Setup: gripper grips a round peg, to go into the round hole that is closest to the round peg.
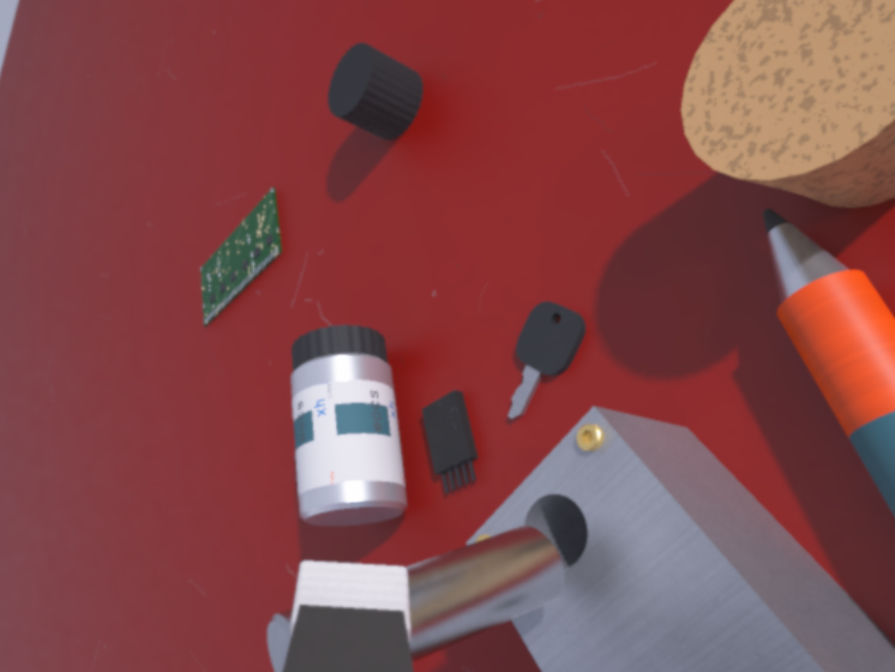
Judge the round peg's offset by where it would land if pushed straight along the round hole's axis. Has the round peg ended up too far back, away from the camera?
No
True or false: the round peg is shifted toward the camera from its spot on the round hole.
True
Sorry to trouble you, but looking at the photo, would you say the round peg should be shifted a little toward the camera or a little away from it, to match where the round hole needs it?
away
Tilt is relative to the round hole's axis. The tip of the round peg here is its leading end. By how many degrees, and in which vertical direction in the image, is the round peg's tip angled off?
17° up
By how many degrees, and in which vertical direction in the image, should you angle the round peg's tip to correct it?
17° down
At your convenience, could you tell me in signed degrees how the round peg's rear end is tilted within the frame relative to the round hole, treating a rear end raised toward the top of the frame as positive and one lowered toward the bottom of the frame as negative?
-17°
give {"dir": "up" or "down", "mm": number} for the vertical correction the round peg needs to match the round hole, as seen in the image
{"dir": "up", "mm": 7.5}
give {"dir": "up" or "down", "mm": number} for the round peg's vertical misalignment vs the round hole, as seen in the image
{"dir": "down", "mm": 7.5}
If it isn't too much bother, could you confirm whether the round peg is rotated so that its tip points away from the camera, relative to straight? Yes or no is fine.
No
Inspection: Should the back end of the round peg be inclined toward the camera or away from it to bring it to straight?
The back end should be inclined 11° toward the camera.
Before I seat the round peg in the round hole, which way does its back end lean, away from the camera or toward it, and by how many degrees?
Away from the camera, by 11 degrees.
